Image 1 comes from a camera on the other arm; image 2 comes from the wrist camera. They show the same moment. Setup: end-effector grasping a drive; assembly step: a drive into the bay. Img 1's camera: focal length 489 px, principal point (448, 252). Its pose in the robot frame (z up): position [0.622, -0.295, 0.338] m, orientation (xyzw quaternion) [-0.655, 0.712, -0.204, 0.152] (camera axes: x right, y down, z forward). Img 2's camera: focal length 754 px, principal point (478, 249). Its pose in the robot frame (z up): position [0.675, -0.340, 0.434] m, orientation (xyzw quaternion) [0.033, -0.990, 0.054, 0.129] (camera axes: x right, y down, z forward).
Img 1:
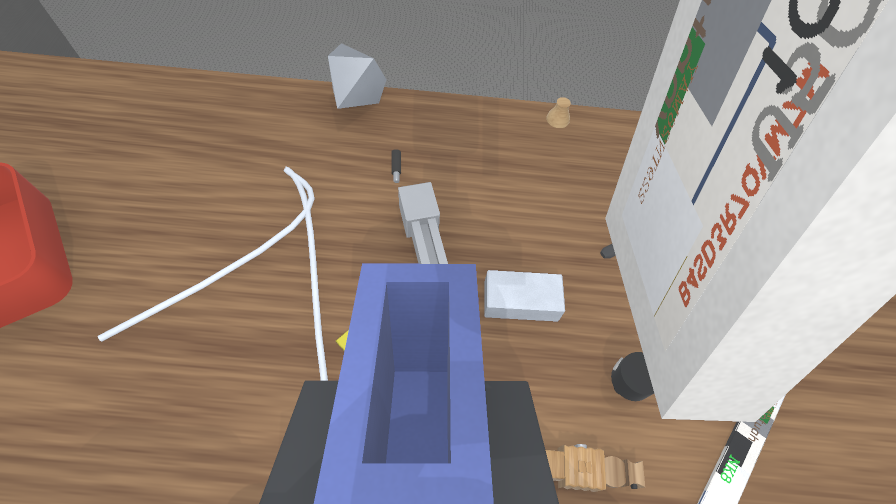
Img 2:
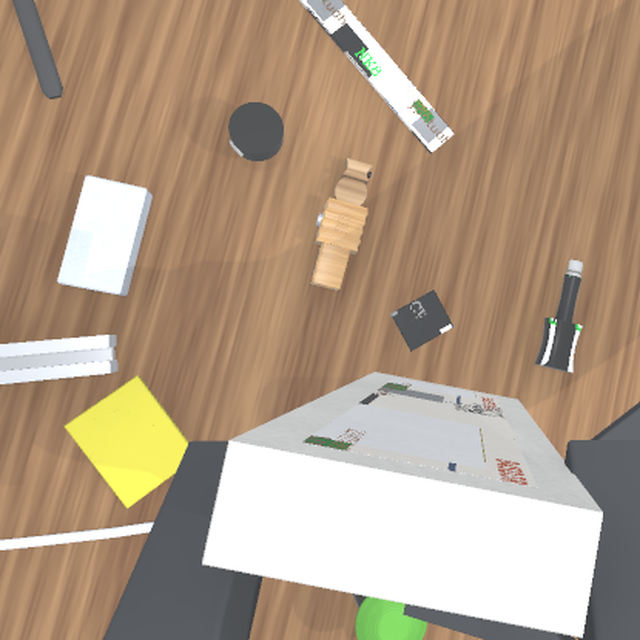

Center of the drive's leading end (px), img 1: (666, 303)
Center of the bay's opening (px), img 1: (413, 356)
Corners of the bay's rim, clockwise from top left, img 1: (386, 281), (449, 282), (450, 463), (361, 463)
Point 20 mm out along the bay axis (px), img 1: (407, 239)
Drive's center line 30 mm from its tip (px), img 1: (804, 59)
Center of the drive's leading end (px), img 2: (442, 408)
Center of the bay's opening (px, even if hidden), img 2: (423, 551)
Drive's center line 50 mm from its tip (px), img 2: (430, 448)
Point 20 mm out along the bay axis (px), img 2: (402, 580)
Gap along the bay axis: 11.3 mm
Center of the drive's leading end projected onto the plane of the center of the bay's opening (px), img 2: (450, 404)
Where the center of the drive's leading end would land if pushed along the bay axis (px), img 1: (642, 363)

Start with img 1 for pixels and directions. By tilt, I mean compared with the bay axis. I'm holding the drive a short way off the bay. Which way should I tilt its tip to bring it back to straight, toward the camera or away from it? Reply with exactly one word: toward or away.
toward

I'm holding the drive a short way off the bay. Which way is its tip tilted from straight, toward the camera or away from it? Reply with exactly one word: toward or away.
away

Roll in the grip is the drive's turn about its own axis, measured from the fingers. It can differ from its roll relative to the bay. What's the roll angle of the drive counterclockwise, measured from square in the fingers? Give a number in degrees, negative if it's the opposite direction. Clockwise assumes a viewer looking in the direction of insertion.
-11

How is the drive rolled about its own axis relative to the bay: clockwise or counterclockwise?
Clockwise
